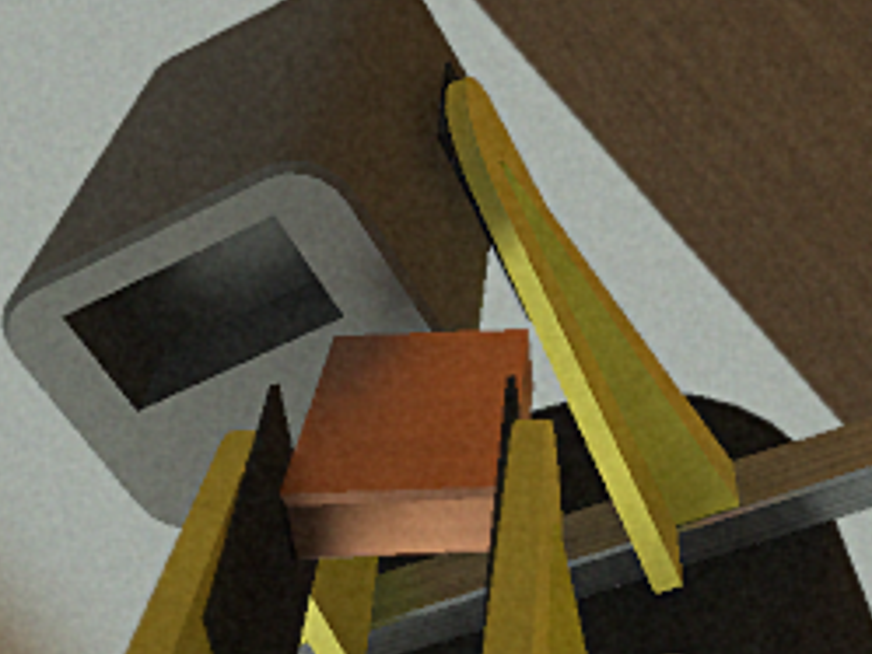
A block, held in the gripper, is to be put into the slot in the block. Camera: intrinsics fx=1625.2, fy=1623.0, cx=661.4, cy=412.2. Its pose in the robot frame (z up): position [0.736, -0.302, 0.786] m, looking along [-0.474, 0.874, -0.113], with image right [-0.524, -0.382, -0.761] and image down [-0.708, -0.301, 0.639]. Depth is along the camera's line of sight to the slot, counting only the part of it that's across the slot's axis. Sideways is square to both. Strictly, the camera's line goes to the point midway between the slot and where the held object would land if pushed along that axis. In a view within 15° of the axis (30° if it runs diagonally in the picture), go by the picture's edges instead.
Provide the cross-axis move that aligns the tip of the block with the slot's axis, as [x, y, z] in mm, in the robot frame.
[11.4, 6.5, 14.3]
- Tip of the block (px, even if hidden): (435, 358)

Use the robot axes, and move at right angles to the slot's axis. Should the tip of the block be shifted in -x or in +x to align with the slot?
+x
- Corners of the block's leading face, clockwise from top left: (343, 338), (522, 331), (526, 378), (350, 384)

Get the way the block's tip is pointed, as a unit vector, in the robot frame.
[-0.04, 0.91, -0.41]

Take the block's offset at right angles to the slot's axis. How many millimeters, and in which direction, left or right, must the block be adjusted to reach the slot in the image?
18.7 mm, left

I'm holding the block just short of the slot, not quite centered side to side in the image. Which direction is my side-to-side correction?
Leftward.

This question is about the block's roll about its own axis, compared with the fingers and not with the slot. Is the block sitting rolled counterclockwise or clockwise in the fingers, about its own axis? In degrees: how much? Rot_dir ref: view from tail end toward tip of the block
0°
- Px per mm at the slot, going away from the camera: 10.3
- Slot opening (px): (203, 316)
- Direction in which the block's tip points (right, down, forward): [-0.01, -0.51, 0.86]
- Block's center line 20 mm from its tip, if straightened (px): (411, 504)
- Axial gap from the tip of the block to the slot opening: 4.8 mm

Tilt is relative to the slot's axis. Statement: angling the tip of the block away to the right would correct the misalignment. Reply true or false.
false

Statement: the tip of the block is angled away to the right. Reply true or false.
true
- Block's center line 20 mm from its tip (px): (404, 495)

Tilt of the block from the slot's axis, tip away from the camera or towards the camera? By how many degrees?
Away, 2°

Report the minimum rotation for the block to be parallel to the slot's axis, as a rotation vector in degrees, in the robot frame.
[0, -1, -2]

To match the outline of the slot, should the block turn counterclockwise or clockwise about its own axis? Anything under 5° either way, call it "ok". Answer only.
Counterclockwise

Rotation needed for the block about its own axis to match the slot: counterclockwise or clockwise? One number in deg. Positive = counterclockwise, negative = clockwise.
+24
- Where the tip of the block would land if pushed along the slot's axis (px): (440, 328)

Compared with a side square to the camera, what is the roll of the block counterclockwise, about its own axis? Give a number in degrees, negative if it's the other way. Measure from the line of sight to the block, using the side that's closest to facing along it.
+17
